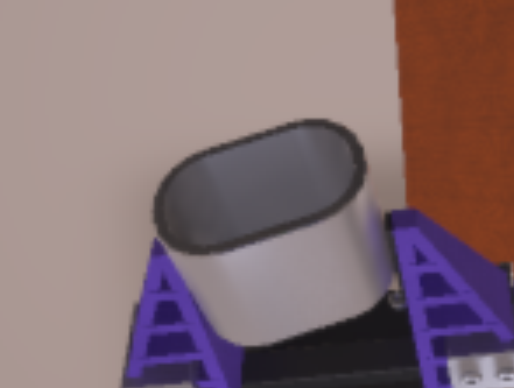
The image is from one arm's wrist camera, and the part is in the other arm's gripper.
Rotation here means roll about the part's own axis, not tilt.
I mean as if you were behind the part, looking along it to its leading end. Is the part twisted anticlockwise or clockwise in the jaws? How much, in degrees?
clockwise, 13°

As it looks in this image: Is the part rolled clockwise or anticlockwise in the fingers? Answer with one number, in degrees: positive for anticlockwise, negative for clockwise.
13

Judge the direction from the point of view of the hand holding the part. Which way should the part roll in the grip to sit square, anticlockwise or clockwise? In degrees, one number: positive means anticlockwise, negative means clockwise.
13

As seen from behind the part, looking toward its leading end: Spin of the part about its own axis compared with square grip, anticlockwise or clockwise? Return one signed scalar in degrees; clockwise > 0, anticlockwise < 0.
13
